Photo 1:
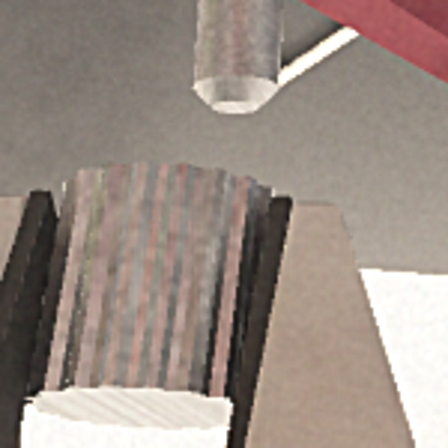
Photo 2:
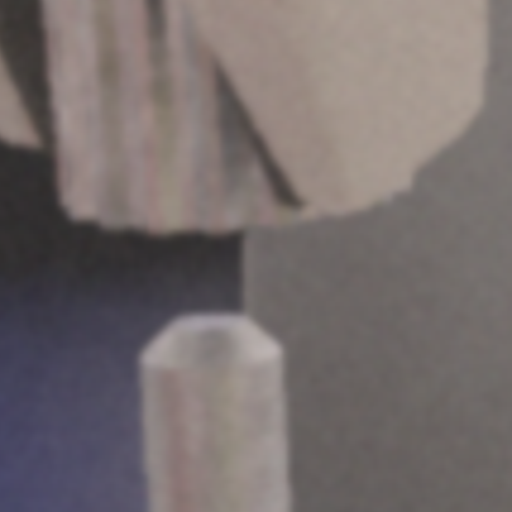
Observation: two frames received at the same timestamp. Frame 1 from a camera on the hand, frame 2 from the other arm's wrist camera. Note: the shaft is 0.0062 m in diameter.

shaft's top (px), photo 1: [235, 107]
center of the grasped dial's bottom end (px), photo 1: [174, 195]
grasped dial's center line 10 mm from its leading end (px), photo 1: [152, 344]
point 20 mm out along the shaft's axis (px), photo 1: [218, 404]
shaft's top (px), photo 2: [209, 321]
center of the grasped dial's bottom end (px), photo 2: [240, 188]
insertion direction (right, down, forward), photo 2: [0.05, 1.00, 0.07]
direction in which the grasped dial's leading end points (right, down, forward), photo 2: [0.07, 0.99, 0.16]
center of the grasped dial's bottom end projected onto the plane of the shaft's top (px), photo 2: [248, 334]
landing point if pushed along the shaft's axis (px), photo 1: [180, 105]
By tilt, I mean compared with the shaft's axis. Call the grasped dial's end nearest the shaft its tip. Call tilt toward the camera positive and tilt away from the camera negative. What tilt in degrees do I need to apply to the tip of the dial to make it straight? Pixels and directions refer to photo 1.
+4°
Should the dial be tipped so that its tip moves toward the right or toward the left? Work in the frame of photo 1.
Its tip should move toward the left.
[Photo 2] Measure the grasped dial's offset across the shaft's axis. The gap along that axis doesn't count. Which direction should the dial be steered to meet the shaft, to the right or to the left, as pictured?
It should be steered to the left.
